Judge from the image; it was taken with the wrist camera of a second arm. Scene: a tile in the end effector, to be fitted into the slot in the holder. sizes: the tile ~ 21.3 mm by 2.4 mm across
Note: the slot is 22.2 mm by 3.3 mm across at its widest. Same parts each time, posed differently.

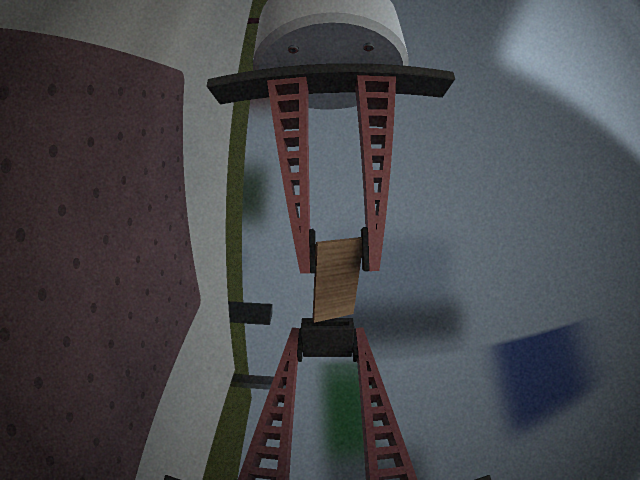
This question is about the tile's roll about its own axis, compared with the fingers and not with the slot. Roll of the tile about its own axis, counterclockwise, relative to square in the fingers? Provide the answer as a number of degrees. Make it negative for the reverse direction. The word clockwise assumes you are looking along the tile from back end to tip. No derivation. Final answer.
22

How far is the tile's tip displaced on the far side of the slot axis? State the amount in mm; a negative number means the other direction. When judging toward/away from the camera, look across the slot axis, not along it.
-1.9

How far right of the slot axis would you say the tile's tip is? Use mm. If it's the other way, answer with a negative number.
2.9

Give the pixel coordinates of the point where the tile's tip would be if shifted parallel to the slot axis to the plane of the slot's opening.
(333, 325)

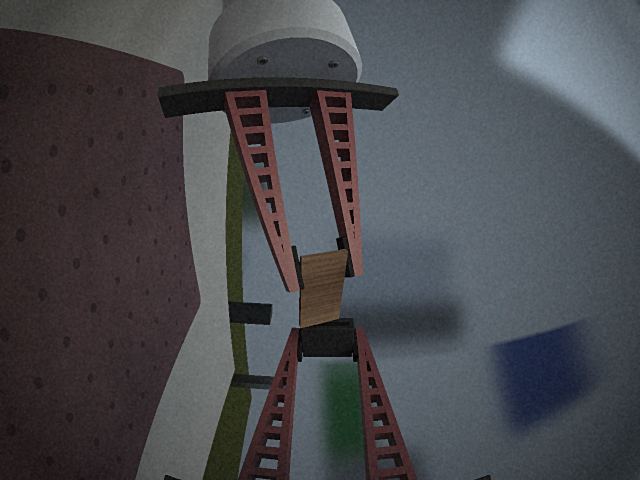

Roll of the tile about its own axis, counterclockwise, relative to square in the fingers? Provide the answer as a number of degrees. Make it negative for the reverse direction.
-1

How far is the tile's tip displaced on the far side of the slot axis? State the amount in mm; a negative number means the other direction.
0.2

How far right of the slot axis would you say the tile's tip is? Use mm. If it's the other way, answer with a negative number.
-4.3

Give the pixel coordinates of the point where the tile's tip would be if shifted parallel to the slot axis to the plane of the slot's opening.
(319, 323)

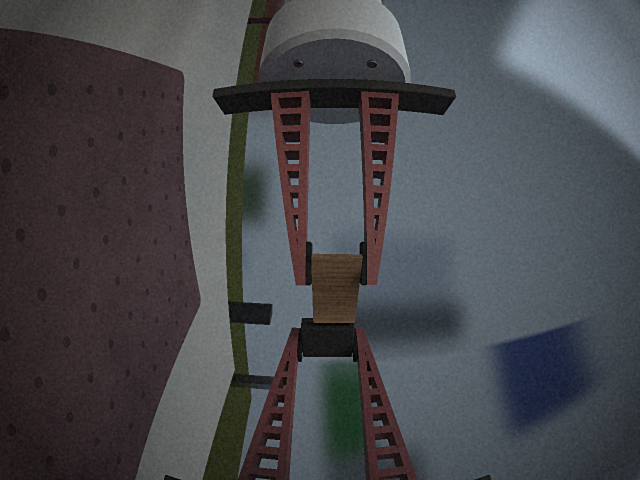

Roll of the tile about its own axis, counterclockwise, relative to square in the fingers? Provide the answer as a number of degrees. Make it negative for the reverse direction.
0

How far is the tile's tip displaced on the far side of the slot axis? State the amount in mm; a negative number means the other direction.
0.0

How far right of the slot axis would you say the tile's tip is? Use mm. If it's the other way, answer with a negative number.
3.3

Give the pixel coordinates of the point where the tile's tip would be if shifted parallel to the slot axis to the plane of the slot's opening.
(333, 323)

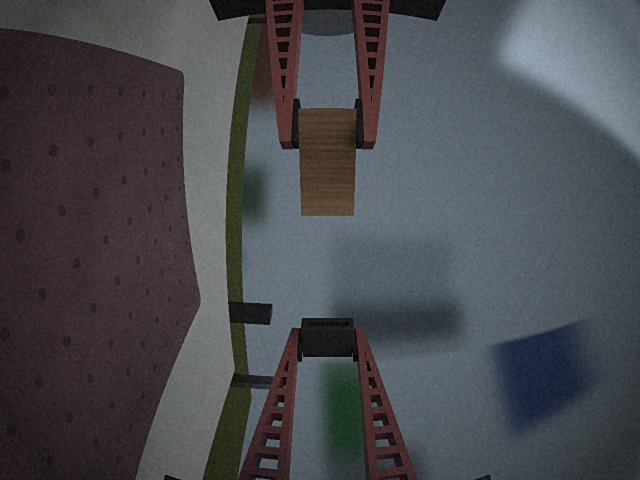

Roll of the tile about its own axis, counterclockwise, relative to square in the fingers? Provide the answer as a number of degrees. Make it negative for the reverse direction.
0

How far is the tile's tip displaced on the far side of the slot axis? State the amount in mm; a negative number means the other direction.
0.0

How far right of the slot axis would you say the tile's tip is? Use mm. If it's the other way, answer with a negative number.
0.0

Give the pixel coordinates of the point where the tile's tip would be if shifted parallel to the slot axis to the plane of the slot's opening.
(327, 323)

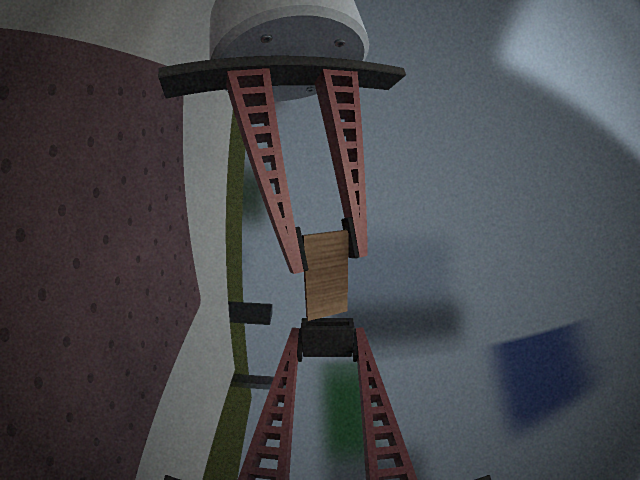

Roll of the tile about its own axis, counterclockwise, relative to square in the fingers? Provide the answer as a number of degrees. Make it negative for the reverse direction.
1

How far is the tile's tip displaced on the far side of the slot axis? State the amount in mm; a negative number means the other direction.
-2.0

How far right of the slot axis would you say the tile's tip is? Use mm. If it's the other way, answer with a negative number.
-0.1

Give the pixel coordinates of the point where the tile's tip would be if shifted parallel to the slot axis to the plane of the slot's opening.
(327, 325)

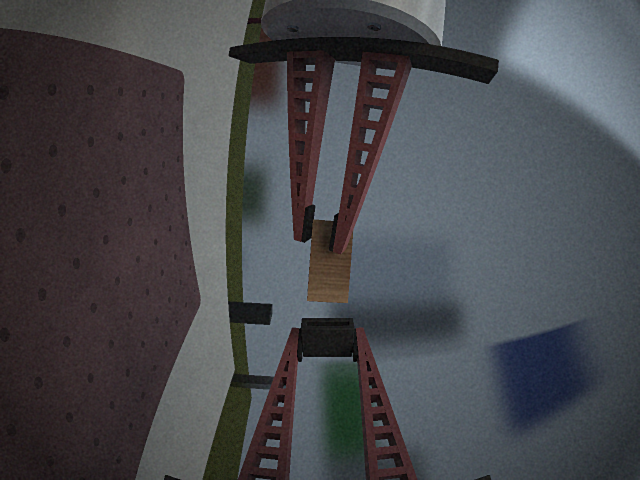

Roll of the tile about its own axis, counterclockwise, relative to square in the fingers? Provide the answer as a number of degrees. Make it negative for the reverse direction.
24

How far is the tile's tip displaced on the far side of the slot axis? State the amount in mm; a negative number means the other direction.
6.9

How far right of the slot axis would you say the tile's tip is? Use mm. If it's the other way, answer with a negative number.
-0.1

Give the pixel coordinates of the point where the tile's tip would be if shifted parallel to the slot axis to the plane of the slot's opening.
(327, 314)

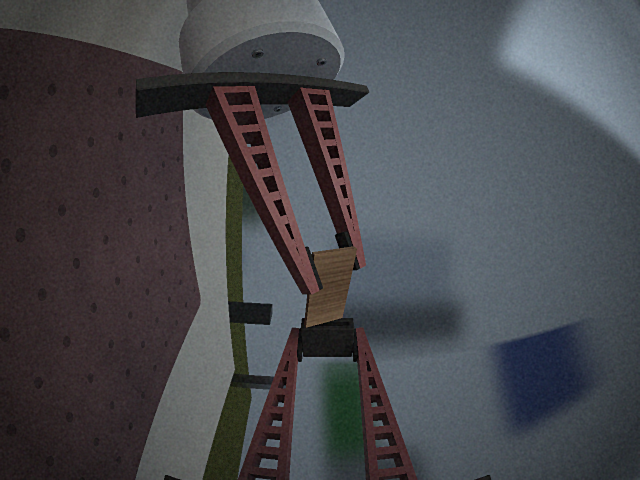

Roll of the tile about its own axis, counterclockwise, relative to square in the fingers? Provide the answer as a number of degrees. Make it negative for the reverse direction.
-15

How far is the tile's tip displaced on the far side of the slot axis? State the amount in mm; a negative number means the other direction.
0.0

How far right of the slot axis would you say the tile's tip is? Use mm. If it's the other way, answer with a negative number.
-2.0

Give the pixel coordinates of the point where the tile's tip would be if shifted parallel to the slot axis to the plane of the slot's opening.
(323, 323)

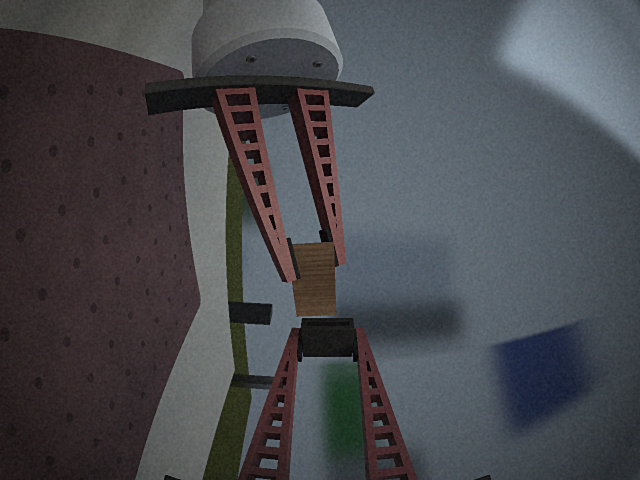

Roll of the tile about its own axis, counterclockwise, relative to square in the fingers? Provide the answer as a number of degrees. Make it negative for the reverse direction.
-31

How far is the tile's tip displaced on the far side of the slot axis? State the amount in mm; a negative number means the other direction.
6.2

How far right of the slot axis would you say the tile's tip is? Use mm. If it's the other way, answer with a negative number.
-5.8

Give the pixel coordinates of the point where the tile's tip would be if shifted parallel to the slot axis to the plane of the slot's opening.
(316, 315)
